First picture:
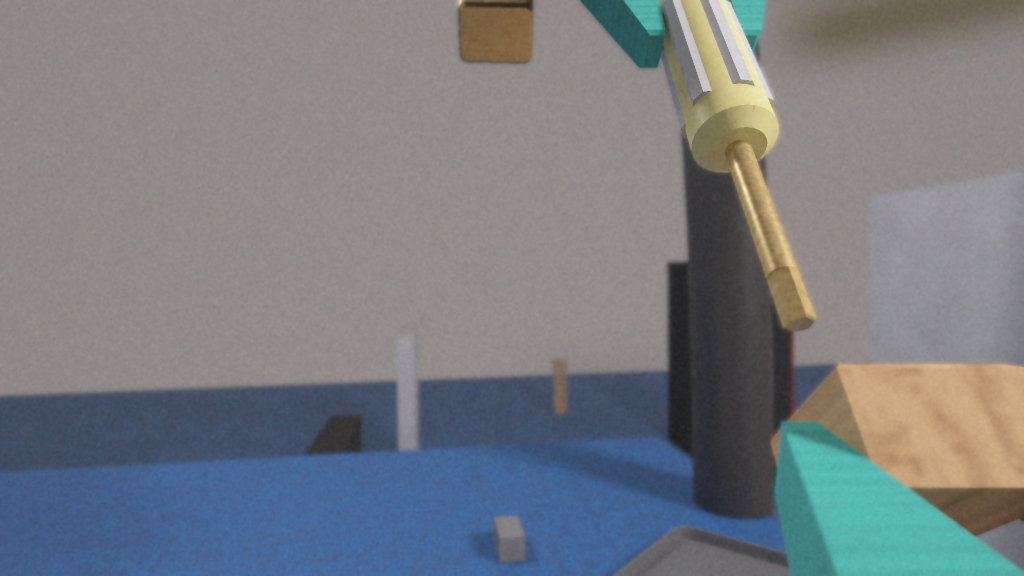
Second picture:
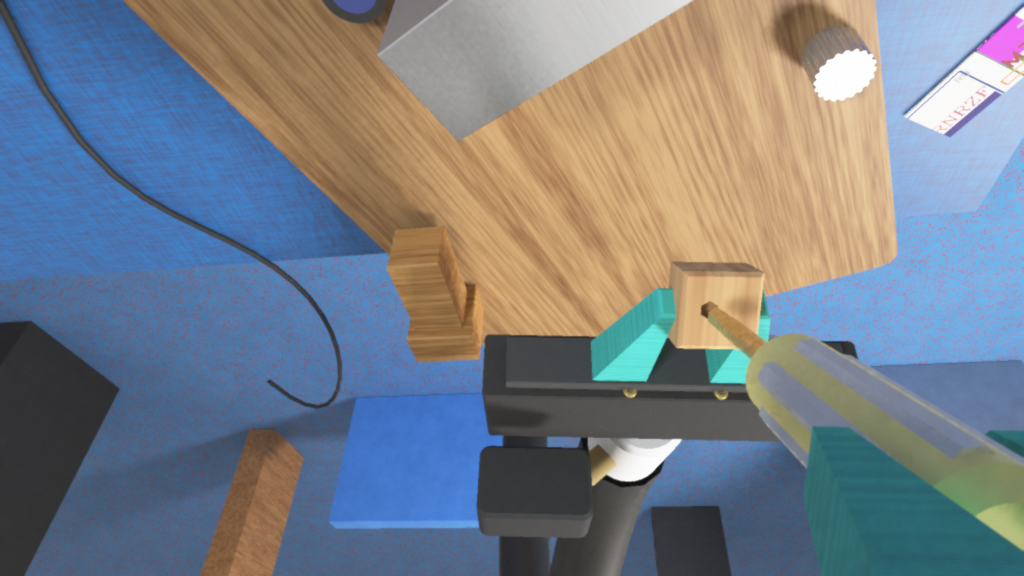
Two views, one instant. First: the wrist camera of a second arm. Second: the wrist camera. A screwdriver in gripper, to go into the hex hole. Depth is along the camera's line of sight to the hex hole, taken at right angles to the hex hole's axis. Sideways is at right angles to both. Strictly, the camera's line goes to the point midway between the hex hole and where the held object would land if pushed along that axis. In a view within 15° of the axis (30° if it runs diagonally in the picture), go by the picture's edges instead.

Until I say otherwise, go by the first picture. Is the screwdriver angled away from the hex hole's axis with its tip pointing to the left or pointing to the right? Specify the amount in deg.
Right, 1 degree

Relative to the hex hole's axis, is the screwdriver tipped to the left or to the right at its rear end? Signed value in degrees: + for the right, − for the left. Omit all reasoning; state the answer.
-1

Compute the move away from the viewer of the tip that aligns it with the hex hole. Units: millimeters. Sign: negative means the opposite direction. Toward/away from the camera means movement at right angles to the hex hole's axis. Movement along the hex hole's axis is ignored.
-0.5

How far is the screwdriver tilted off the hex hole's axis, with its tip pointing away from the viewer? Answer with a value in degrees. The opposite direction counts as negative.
-1

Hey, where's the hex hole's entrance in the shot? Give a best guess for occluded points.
[854, 401]

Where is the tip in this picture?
[800, 324]

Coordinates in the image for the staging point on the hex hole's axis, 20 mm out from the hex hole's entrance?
[811, 287]

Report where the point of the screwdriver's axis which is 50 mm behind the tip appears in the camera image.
[729, 127]

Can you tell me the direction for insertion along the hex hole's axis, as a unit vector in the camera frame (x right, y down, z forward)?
[0.00, 0.81, -0.59]

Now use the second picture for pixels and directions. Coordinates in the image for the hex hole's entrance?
[709, 310]

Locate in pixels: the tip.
[716, 316]

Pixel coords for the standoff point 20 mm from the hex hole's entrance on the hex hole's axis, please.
[732, 330]

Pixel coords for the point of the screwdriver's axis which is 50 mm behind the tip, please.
[801, 385]

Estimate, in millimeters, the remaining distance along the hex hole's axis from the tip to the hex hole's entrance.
14.3 mm

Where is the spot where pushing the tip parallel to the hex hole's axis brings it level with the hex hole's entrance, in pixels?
[700, 302]

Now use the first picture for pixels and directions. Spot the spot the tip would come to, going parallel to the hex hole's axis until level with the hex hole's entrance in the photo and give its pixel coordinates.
[828, 408]

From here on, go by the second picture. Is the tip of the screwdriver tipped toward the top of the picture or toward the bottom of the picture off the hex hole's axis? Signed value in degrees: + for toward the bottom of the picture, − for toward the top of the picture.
1
